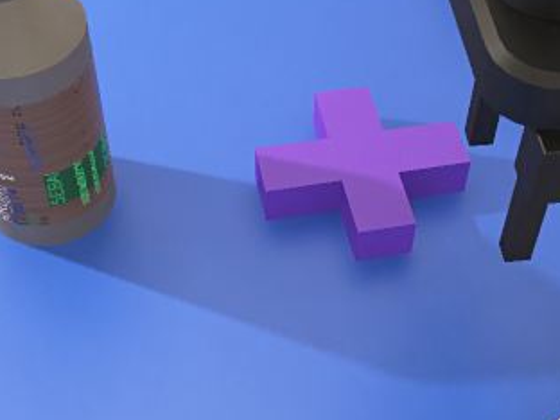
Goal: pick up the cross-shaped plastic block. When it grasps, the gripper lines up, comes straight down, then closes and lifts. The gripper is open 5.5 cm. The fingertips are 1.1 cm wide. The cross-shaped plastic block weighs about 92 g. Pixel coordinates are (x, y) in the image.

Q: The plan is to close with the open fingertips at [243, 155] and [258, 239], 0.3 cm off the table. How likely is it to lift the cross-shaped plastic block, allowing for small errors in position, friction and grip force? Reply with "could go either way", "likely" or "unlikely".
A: could go either way
